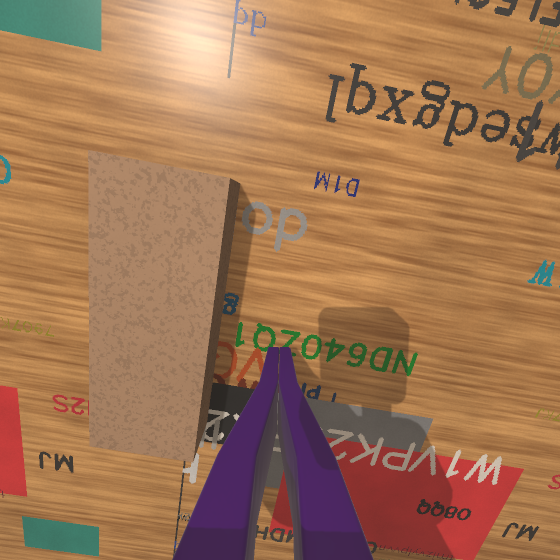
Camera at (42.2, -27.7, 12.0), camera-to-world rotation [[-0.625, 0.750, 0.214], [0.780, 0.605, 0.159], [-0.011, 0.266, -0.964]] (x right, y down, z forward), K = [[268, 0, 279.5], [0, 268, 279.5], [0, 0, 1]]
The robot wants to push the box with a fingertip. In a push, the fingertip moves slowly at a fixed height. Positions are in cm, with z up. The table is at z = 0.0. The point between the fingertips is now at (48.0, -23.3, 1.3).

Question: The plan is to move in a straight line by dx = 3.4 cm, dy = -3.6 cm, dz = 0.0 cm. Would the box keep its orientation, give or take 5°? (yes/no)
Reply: no
